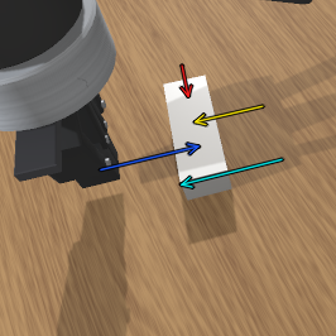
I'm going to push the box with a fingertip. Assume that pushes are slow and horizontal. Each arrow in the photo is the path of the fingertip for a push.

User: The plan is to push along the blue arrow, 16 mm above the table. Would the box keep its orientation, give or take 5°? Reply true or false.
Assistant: false
